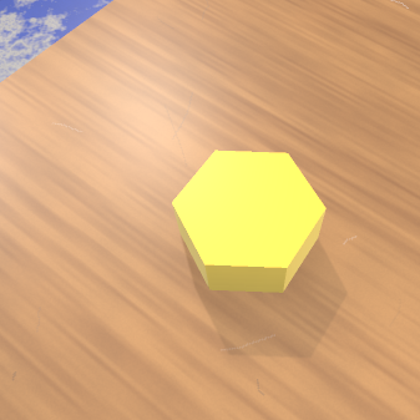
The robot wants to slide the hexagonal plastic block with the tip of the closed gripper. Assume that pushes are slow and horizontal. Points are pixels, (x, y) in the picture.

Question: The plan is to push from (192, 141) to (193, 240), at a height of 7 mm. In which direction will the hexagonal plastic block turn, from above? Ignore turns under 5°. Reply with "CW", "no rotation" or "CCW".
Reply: CCW

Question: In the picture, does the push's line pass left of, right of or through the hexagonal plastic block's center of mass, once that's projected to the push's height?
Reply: Left of it

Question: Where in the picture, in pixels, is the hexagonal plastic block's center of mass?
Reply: (248, 221)

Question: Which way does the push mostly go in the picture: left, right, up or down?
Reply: down
